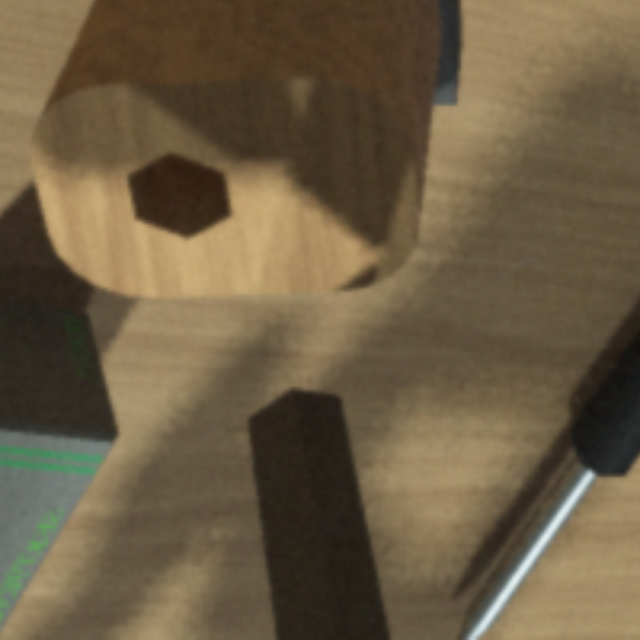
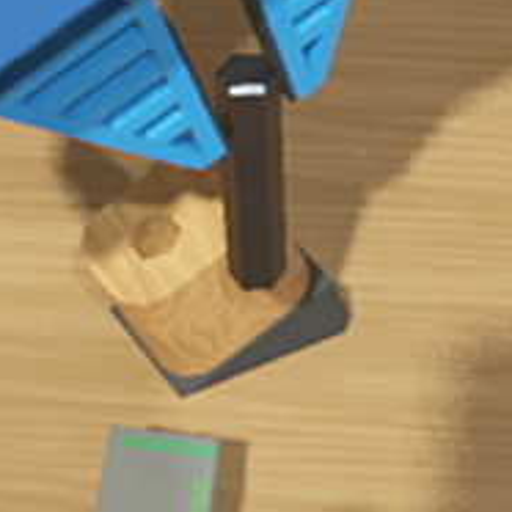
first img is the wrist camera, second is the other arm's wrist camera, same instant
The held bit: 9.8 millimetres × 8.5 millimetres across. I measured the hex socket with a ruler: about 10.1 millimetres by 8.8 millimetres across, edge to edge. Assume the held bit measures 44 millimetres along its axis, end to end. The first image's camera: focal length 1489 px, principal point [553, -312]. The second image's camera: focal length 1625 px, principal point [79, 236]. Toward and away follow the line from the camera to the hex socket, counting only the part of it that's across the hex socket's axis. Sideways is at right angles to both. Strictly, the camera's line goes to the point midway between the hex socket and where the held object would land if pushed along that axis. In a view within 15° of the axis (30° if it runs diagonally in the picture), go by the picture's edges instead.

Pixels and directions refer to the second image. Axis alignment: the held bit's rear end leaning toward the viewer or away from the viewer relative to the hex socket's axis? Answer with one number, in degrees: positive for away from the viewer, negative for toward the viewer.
3
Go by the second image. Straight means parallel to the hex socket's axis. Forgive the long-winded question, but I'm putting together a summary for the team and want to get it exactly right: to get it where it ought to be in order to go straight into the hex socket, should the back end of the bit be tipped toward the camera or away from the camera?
Toward
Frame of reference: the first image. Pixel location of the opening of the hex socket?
[179, 196]
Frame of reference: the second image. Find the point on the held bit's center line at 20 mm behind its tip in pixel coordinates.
[252, 188]
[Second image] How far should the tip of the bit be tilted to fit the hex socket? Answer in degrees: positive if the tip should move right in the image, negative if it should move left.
+17°
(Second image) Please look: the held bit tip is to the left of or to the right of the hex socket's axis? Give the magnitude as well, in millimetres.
11.8 mm right
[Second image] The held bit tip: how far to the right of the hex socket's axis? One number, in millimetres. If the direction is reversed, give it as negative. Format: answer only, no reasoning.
11.8
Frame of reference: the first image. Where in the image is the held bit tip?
[295, 420]
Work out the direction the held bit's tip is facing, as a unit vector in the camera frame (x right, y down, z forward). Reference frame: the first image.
[-0.29, -0.39, 0.87]
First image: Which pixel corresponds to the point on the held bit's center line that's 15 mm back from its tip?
[320, 568]
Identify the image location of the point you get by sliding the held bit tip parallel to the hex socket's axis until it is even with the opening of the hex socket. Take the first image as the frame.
[302, 378]
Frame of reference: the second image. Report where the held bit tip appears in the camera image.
[257, 273]
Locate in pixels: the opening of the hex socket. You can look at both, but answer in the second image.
[154, 236]
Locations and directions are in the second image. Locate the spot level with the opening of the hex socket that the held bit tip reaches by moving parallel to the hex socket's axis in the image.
[265, 287]
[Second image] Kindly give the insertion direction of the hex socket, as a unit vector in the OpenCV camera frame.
[0.37, 0.53, 0.77]
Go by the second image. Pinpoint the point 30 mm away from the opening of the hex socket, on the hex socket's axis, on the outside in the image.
[93, 138]
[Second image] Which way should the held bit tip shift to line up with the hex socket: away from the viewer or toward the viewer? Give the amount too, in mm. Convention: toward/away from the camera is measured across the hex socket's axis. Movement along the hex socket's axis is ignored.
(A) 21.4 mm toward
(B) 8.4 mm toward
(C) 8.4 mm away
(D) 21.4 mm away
D
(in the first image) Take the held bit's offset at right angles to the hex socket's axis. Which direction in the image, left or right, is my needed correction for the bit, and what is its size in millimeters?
Left, 14.8 mm
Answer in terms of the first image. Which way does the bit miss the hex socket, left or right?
right
